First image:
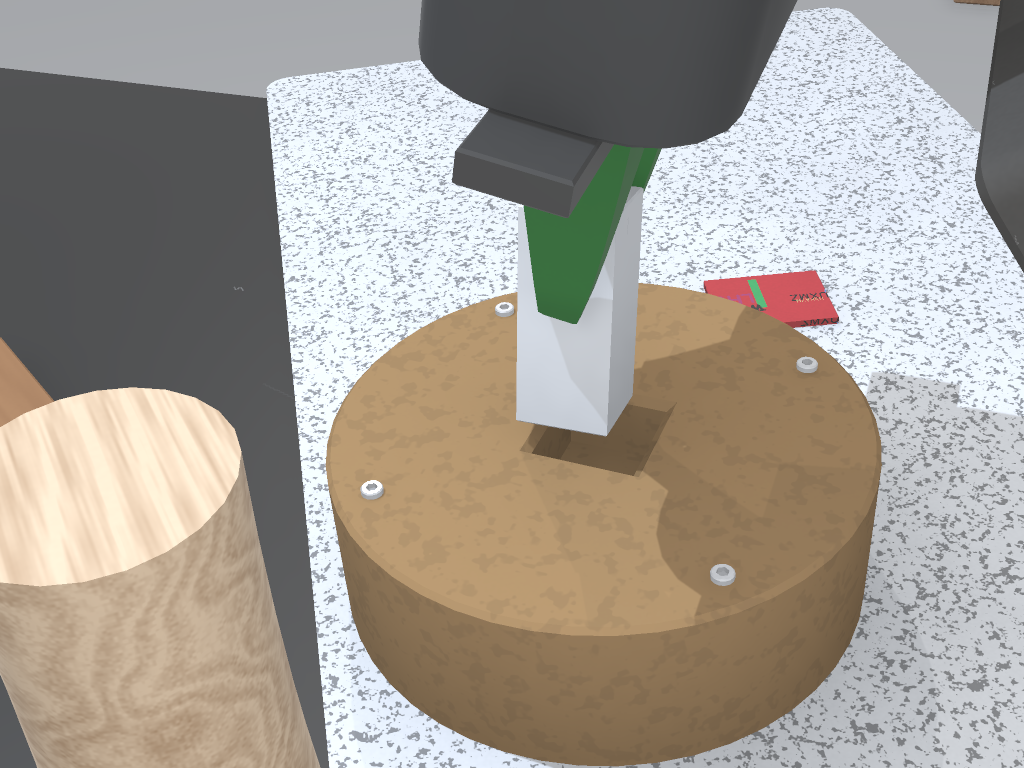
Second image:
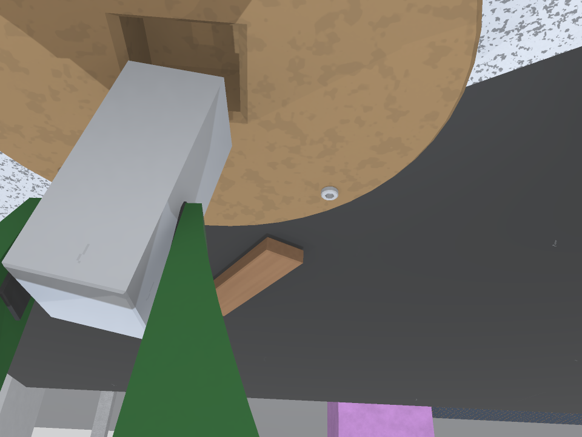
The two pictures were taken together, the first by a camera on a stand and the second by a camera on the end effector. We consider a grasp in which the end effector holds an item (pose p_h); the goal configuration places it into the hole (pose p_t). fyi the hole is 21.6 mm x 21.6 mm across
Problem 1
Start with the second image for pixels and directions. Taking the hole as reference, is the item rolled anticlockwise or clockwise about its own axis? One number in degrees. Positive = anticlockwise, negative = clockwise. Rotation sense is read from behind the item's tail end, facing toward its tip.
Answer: 3

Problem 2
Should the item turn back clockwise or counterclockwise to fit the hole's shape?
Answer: clockwise

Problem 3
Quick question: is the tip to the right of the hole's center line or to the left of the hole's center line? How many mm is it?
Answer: 1 mm right

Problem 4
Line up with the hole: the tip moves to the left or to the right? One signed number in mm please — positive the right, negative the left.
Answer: -1

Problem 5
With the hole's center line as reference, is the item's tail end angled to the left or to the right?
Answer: Left

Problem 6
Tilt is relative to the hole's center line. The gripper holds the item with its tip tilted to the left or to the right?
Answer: The tip is tilted to the right.

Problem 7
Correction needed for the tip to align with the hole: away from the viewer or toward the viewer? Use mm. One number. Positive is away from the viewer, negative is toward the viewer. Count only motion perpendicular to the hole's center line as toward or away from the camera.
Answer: -5

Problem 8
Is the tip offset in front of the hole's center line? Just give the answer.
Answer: No
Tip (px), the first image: (575, 409)
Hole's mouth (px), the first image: (599, 426)
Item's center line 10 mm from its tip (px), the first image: (576, 364)
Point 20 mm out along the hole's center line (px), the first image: (597, 345)
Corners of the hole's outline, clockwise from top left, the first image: (568, 385), (666, 405), (633, 469), (530, 447)
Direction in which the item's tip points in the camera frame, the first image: [-0.01, 0.90, 0.44]
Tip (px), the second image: (184, 104)
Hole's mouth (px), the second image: (183, 74)
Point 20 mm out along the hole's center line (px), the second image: (166, 151)
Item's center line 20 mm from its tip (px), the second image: (146, 180)
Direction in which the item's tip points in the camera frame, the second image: [0.23, -0.81, 0.54]
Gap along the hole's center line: 3 mm
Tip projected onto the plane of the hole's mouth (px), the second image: (186, 94)
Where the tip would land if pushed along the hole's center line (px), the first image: (575, 421)
